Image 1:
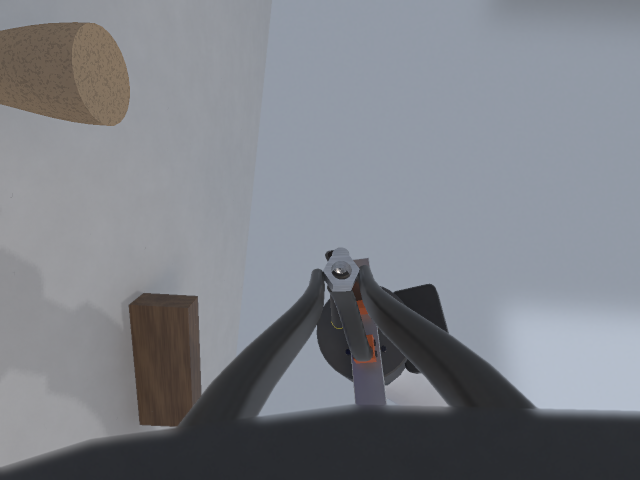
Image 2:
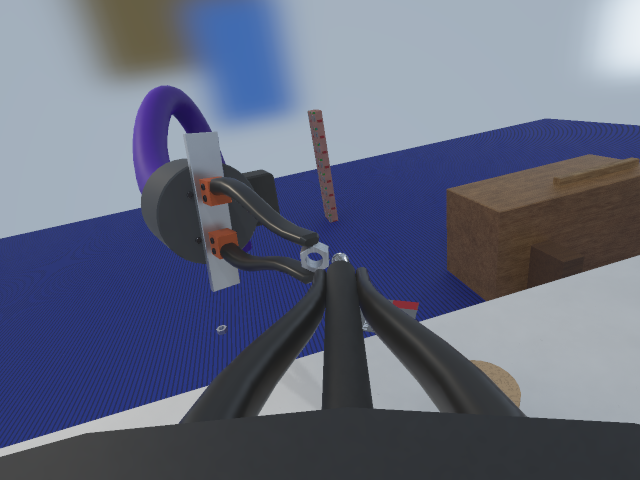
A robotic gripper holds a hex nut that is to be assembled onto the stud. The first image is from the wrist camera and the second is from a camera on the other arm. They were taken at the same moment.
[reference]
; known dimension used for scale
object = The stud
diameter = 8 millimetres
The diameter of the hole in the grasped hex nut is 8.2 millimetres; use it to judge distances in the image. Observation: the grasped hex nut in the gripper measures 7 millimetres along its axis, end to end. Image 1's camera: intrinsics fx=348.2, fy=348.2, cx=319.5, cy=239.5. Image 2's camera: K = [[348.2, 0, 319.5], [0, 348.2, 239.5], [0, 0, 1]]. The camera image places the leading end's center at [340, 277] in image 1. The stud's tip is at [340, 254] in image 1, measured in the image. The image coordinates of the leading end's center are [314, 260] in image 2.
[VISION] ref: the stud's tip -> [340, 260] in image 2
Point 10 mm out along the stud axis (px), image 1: [341, 244]
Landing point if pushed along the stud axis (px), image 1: [340, 280]
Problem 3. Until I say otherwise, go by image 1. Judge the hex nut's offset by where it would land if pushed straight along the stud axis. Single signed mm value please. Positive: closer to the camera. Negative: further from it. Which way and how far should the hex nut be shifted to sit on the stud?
-12.0
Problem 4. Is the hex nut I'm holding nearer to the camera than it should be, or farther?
It's nearer than it should be.
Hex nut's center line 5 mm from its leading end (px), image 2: [315, 255]
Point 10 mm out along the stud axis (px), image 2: [339, 251]
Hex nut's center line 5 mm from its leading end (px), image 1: [341, 272]
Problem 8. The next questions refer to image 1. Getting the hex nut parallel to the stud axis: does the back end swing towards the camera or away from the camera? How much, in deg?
Towards, 3°
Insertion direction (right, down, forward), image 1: [0.05, 0.46, 0.89]
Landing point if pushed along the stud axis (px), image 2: [313, 263]
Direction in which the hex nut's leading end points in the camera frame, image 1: [-0.03, 0.50, 0.87]
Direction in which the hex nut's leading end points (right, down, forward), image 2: [-0.07, 0.43, -0.90]
